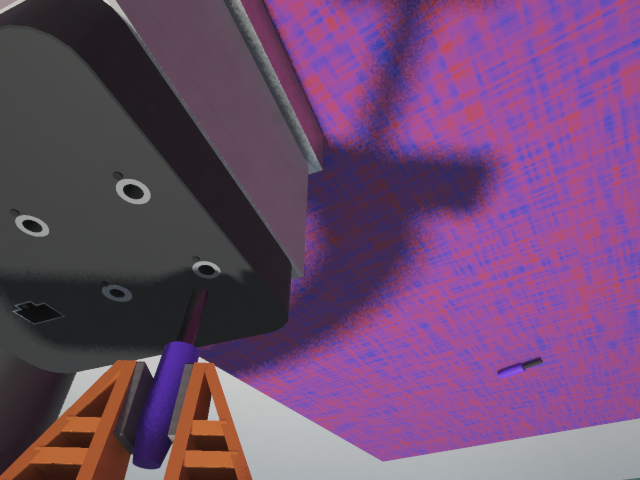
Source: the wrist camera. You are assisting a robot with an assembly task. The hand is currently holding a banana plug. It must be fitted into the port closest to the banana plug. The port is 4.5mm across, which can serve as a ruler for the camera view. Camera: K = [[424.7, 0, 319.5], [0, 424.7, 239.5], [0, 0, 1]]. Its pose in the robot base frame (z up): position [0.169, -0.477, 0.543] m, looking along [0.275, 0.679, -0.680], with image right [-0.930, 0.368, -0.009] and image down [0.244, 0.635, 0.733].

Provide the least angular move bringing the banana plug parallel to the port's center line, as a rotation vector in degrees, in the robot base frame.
[-4, 0, 0]

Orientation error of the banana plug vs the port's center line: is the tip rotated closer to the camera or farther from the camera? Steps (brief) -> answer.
If it were straight, the banana plug would be seen about 56° from end-on
It's seen about 53° from end-on
Its rear end leans 56 - 53 = 3° closer to the camera, so its tip points farther from the camera
=> farther

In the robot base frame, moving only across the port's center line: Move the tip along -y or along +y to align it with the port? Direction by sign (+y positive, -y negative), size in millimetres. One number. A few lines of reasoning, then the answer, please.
Move right ≈ 0.1 mm, along [-0.76, 0.65, 0.00]
Move farther from the camera ≈ 0.8 mm, along [0.65, 0.76, 0.00]
y: 0.1 × 0.65 + 0.8 × 0.76 = 0.7 mm
=> 0.7

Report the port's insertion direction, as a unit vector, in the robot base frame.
[0.00, 0.00, -1.00]

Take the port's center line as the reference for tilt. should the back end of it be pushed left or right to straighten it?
right

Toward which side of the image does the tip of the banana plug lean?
Right

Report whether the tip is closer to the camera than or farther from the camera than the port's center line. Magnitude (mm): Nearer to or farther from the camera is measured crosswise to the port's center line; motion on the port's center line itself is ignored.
0.8 mm closer

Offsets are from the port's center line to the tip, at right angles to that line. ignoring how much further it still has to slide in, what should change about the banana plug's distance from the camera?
make it farther
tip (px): [201, 290]
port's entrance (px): [206, 269]
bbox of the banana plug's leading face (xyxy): [195, 287, 206, 294]
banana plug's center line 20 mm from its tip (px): [179, 359]
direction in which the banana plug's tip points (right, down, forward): [0.04, -0.69, 0.73]
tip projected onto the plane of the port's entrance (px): [206, 268]
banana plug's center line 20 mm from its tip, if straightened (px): [183, 362]
